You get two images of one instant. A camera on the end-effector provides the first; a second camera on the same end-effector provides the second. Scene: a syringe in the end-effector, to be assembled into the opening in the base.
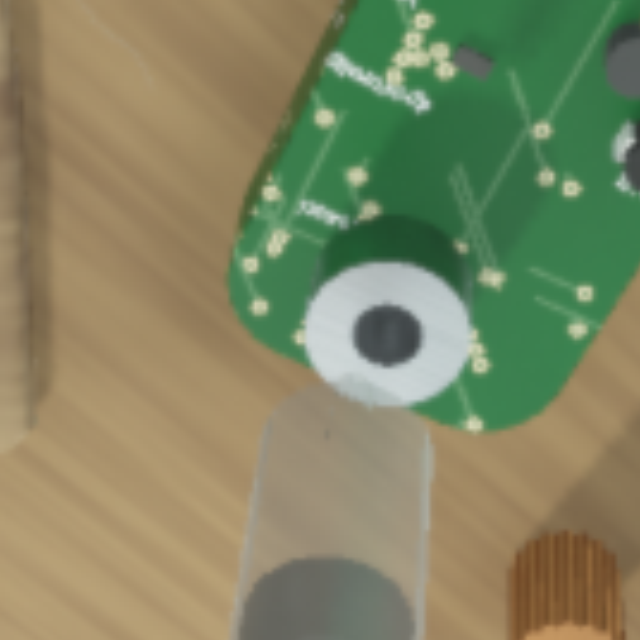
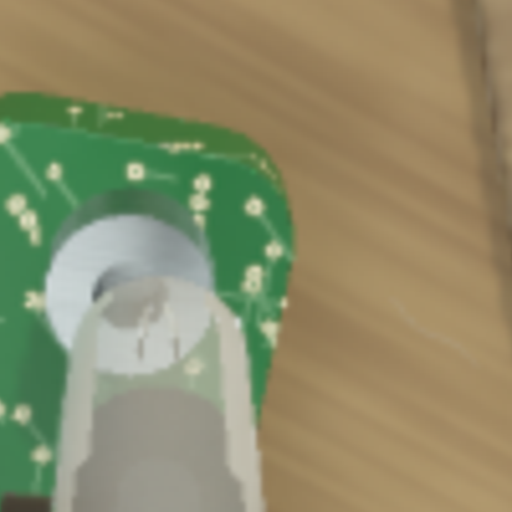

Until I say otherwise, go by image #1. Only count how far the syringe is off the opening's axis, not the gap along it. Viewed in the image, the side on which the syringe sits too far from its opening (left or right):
Left
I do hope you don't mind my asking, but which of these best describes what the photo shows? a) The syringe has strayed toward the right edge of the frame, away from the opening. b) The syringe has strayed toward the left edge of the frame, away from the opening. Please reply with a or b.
b
